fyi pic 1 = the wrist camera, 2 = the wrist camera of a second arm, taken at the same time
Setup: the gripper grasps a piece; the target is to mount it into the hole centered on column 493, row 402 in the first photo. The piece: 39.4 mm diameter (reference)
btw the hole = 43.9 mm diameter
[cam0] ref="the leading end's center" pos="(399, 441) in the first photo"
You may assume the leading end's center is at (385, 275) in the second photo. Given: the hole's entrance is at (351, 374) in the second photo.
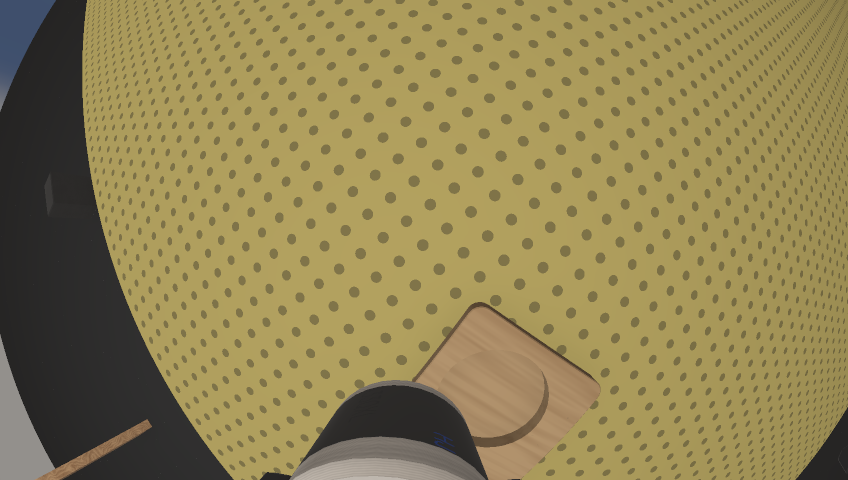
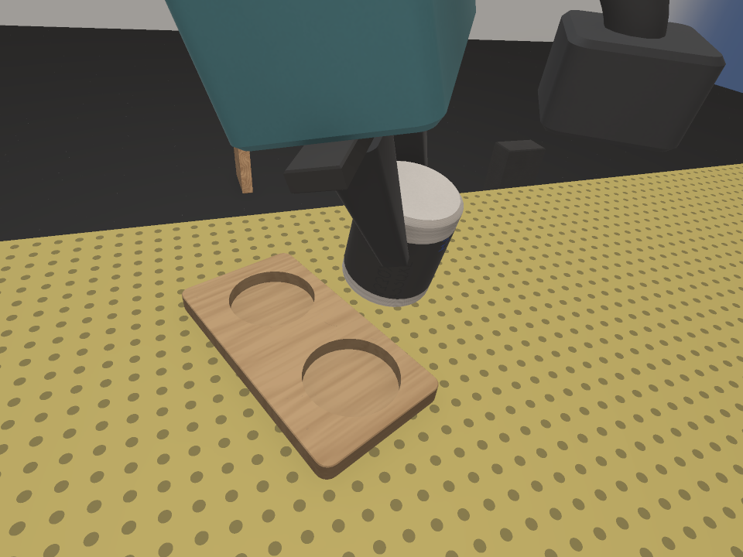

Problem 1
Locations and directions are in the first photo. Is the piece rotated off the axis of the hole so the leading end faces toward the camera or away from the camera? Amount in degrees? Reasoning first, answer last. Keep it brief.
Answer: If it were straight, the piece would be seen about 37° from end-on
It's seen about 27° from end-on
Its back end leans 37 - 27 = 10° toward the camera, so its leading end points away from the camera
=> 10 deg away
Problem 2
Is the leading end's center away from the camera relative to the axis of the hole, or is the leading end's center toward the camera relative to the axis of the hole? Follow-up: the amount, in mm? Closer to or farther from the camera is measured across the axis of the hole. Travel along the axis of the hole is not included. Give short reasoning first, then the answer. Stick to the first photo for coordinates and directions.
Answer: The first photo: leading end at (399, 441), hole at (493, 402)
The second photo: leading end at (385, 275), hole at (351, 374)
Let g be the gap along the axis, d the offset away from the first photo's camera, and s the offset to the right in the first photo
s ≈ -29.8 mm
In the first photo it looks 7.0 mm out along the axis: 0.49 g + 0.85 d + 0.2 s = 7.0
In the second photo it looks 10.6 mm across the axis (right is positive): -0.98 d - 0.2 s = 10.6
Solving: g = 34.7 mm, d = -4.7 mm
=> 4.7 mm toward
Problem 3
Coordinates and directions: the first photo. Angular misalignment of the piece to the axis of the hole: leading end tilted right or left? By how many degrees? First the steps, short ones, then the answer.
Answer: Leading end at (399, 441)
10 mm back along its center line: (397, 457)
If it were straight, that would be at (392, 462)
The difference has a component of 4.7 px right
At about 3.87 px/mm, that's 4.7 / 3.87 = 1.2 mm
Its back end leans asin(1.2 / 10) = 7° that way, so its leading end points left
=> 7 deg left
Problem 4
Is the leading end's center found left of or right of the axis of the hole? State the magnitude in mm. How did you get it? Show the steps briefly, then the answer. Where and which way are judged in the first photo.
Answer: Leading end at (399, 441), hole at (493, 402)
Gap along the axis ≈ 35.3 mm
Pushed straight in, it lands at (415, 389)
Its miss has a component of 78.8 px left
Scale that way ≈ 2.65 px/mm
Offset = 78.8 / 2.65 = 29.7 mm
=> 29.7 mm left
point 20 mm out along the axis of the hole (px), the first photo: (498, 430)
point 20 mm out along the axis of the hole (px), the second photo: (354, 342)
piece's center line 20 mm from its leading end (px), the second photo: (396, 242)
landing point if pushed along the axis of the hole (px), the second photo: (377, 331)
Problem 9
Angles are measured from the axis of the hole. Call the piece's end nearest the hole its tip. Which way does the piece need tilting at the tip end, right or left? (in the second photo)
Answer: Right
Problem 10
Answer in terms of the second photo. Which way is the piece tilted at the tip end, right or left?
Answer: Left
